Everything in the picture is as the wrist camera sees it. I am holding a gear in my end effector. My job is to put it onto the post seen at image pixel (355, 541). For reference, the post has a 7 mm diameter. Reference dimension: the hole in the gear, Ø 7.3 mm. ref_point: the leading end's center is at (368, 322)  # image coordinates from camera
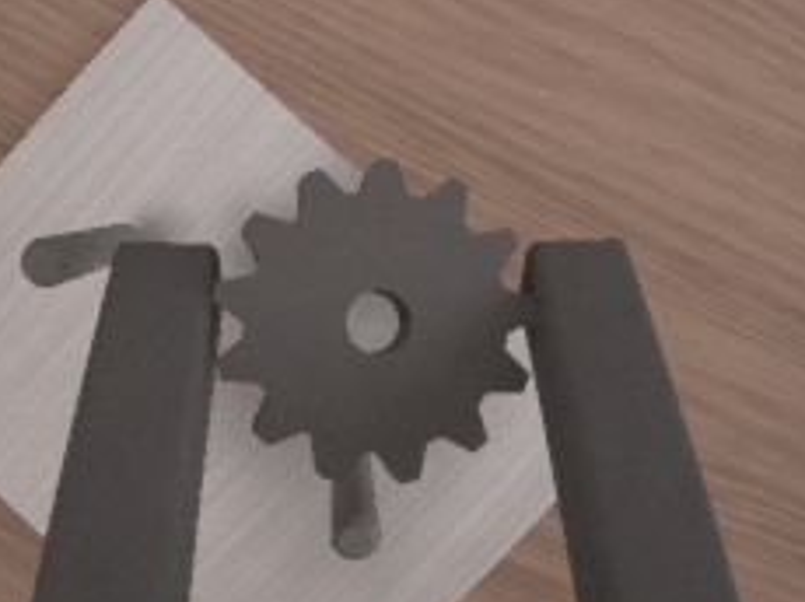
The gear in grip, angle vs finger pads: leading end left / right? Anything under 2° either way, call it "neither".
left

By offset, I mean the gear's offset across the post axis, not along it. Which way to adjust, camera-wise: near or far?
Far.

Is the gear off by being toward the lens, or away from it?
Toward the lens, 32.3 mm.

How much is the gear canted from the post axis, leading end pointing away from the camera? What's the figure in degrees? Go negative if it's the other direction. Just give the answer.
8.1

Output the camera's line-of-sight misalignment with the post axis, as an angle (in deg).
21.7°

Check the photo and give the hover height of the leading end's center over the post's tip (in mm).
10.8 mm

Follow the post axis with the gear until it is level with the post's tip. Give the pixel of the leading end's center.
(365, 310)

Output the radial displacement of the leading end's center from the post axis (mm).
32.7 mm
